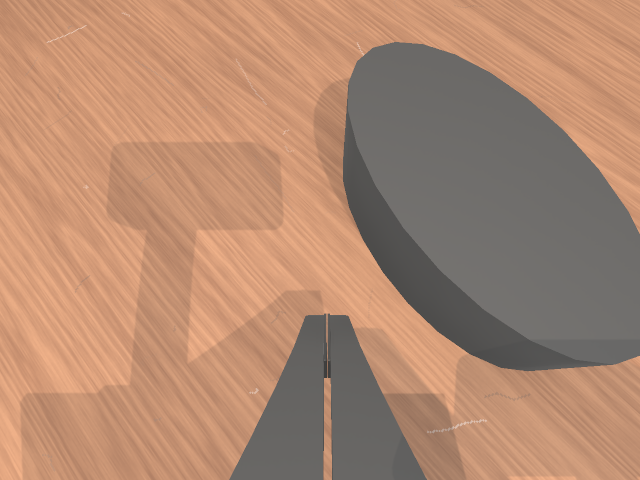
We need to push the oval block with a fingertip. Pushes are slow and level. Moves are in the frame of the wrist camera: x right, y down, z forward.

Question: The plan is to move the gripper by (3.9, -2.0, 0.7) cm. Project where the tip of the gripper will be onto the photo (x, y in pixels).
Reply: (461, 247)

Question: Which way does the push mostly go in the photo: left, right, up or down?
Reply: right

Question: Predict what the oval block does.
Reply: It slides, and turns counterclockwise by about 15° (seen from above).
